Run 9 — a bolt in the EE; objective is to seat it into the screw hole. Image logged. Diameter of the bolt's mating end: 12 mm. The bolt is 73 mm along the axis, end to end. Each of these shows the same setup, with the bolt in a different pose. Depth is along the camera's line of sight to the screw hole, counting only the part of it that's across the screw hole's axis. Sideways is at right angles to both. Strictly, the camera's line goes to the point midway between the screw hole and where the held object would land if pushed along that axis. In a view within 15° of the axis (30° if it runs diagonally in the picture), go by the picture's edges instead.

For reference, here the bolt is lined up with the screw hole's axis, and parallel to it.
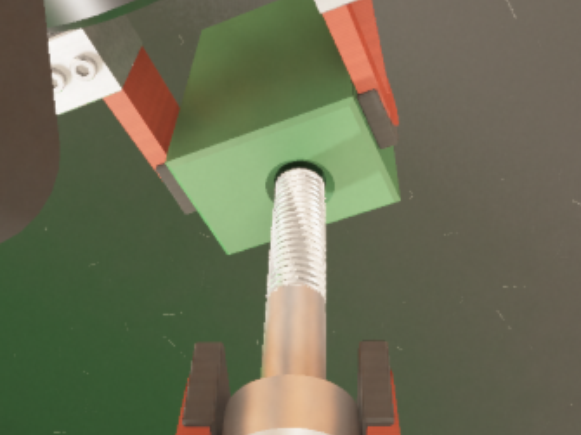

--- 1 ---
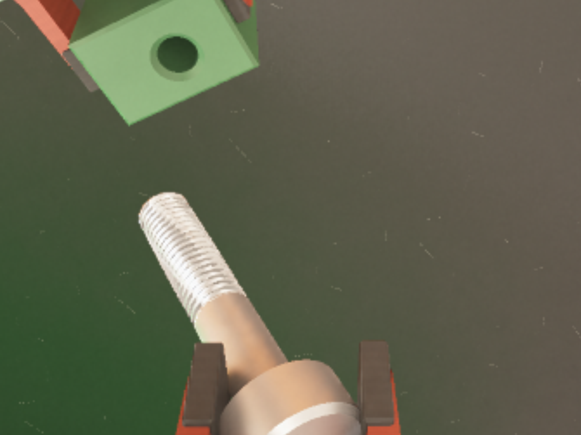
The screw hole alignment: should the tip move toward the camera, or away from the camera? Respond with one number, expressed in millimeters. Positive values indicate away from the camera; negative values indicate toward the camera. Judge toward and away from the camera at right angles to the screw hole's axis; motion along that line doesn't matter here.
-3.3

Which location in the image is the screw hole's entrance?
(177, 57)

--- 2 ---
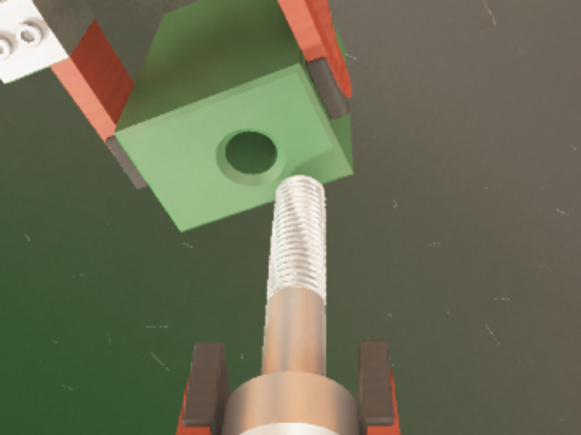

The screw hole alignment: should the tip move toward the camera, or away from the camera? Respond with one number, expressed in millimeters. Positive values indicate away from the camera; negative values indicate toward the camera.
-7.4

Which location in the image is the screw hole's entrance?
(250, 158)

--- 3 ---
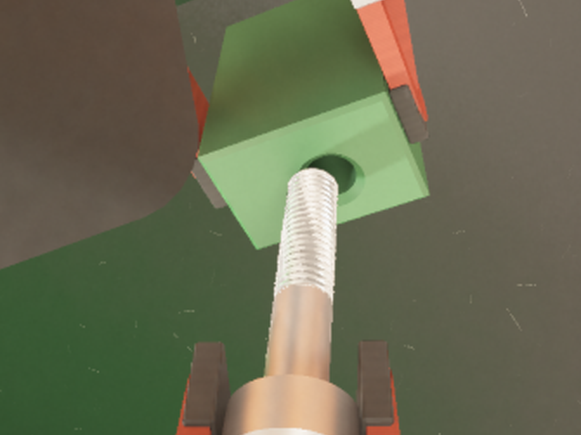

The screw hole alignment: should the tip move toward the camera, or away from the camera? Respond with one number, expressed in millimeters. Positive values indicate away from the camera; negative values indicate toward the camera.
0.0

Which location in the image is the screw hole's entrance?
(330, 181)

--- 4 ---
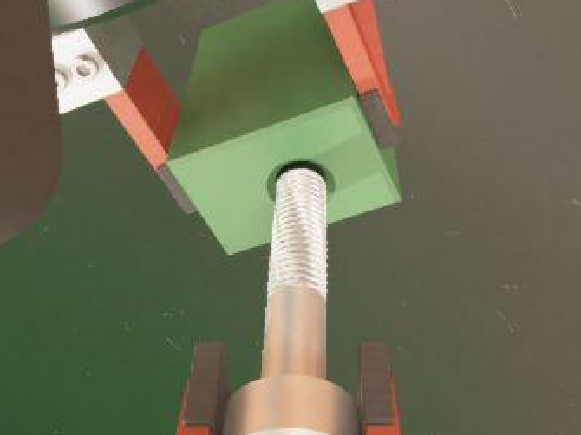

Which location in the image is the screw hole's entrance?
(300, 186)

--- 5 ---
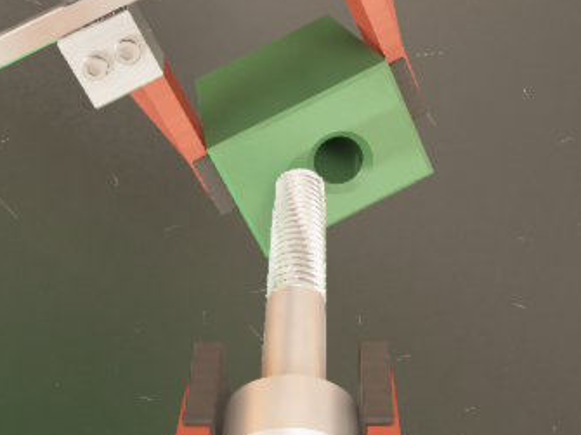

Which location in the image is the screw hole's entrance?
(340, 163)

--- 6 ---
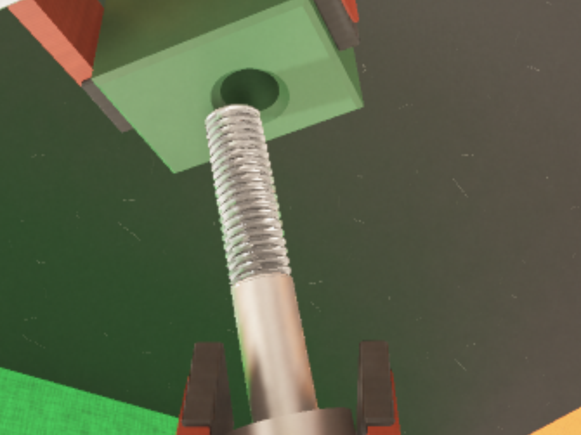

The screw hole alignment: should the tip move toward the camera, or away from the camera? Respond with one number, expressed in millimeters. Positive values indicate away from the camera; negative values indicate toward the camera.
-3.6

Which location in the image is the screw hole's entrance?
(250, 97)

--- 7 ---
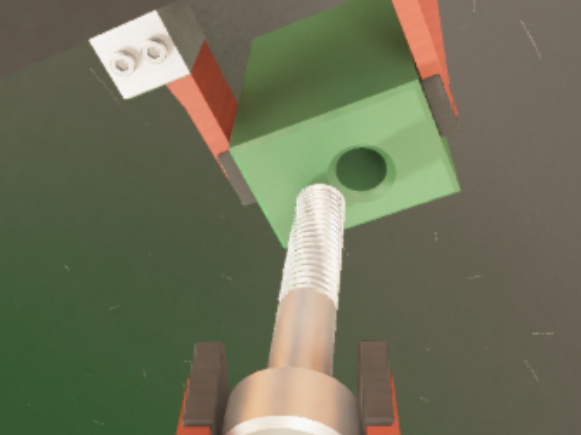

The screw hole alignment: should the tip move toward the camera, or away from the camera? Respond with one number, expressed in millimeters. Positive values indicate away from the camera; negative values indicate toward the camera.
-6.5

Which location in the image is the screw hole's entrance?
(361, 174)
